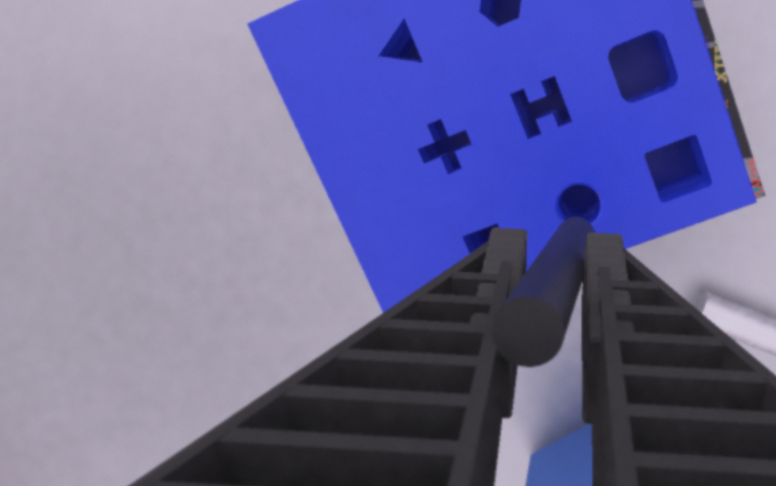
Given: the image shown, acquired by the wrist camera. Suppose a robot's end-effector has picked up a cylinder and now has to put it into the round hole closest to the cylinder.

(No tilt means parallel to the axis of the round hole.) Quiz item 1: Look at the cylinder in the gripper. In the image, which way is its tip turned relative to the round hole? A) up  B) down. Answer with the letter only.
B
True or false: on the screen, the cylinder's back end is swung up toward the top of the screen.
True
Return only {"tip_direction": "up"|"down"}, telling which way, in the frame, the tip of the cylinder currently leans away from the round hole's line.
{"tip_direction": "down"}
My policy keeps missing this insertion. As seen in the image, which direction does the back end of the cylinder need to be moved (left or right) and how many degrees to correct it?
Right, 3 degrees
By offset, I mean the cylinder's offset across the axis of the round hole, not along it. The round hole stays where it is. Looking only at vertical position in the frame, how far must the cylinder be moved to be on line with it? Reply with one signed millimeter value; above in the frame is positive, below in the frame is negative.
+2.5 mm
